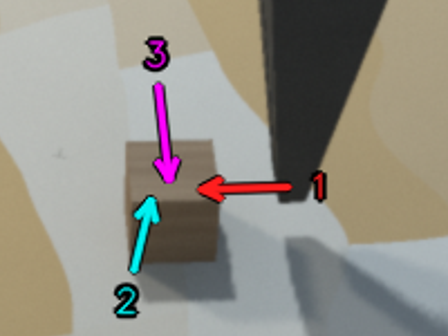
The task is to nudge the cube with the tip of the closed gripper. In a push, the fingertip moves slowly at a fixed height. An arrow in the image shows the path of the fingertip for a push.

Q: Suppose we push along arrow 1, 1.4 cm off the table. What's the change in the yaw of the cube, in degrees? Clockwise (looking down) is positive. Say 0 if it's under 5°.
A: 0
